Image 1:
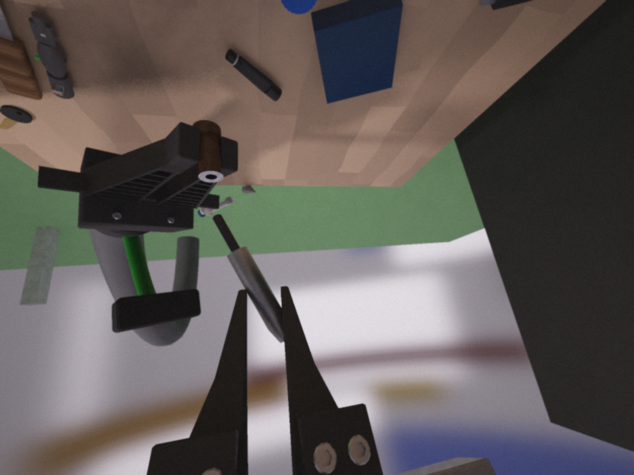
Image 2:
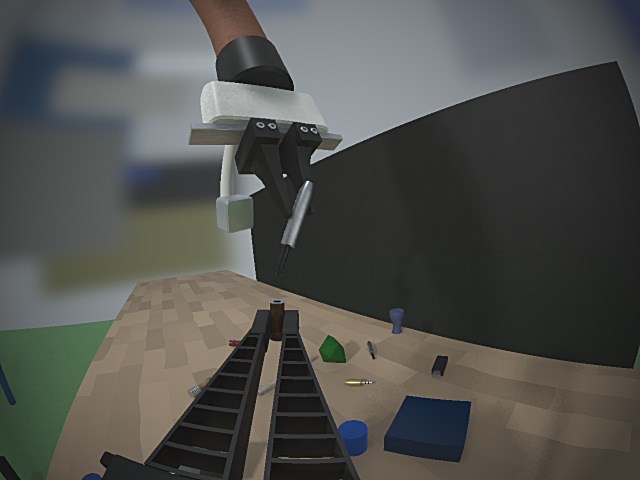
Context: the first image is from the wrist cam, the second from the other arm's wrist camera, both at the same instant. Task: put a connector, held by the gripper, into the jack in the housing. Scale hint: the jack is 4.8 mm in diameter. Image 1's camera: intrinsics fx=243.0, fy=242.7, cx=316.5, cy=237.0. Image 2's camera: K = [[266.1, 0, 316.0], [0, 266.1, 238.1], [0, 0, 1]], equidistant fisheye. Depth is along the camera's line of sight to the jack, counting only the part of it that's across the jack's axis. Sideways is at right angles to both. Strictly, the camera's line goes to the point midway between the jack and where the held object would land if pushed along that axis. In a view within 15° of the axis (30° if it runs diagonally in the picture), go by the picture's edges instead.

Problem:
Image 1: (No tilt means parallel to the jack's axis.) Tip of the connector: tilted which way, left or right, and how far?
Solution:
21.6° to the left

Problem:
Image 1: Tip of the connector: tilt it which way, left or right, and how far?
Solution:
21.6° to the right

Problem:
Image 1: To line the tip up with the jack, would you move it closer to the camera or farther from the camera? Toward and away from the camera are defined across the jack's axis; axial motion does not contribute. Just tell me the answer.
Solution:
Closer

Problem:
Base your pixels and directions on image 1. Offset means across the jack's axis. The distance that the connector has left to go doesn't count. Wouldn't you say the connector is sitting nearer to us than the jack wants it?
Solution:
No

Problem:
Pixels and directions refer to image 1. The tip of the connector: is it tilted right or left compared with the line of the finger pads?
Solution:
Left
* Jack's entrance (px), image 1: [211, 176]
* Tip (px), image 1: [216, 215]
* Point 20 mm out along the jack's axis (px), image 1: [215, 220]
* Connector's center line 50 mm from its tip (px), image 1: [275, 319]
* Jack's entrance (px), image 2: [277, 301]
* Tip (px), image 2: [278, 273]
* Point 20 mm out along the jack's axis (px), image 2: [276, 268]
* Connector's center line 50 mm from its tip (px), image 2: [304, 195]
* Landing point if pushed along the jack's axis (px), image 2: [279, 302]
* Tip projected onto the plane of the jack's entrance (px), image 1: [212, 179]
